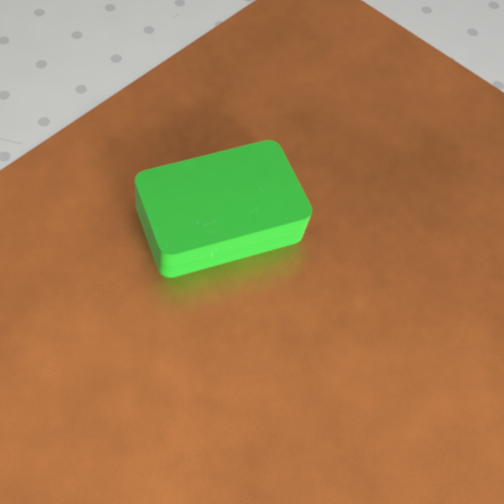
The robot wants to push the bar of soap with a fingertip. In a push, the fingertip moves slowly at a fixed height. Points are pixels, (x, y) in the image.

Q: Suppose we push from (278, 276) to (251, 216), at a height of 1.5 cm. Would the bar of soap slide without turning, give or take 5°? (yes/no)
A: no

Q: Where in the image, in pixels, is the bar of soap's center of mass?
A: (220, 207)

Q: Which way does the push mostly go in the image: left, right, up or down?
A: up
